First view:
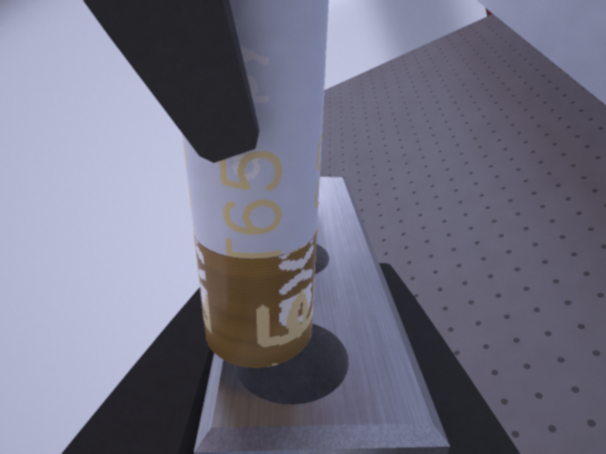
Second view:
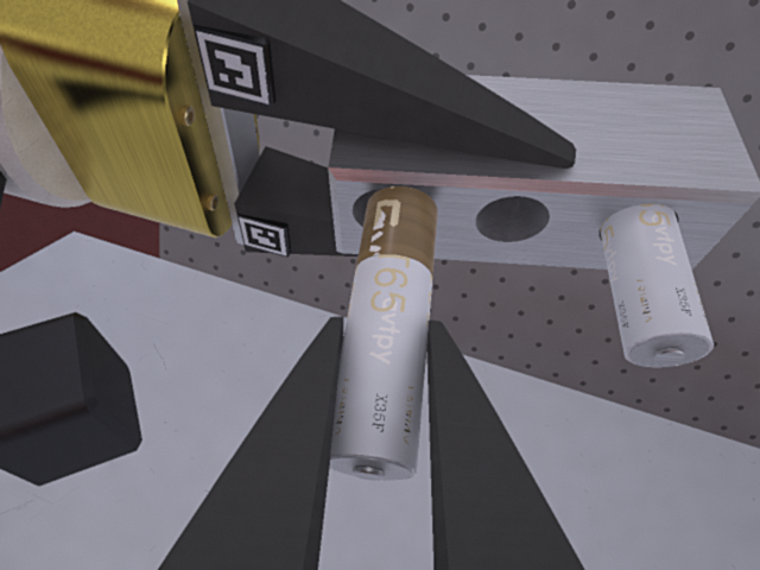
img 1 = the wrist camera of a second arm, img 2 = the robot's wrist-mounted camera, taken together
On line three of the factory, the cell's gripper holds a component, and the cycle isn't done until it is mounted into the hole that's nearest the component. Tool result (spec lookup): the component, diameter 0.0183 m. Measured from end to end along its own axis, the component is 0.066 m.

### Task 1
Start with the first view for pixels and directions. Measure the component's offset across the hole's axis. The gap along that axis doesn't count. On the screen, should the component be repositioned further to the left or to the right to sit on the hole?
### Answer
It should be repositioned further to the right.
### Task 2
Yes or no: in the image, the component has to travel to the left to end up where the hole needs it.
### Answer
No
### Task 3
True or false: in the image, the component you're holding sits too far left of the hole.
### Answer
True
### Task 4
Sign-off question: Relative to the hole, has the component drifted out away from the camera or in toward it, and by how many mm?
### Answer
Out away from the camera, 4 mm
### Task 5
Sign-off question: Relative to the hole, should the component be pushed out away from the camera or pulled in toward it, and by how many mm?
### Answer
In toward the camera, 4 mm
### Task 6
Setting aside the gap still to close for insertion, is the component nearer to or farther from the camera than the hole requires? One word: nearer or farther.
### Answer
farther
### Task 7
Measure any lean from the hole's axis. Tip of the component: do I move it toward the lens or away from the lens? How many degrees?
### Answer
Toward the lens, 3.1°
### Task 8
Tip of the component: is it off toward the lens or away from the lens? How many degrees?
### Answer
Away from the lens, 3.1°
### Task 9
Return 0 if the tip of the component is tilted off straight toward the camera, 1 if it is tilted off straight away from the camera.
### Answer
1
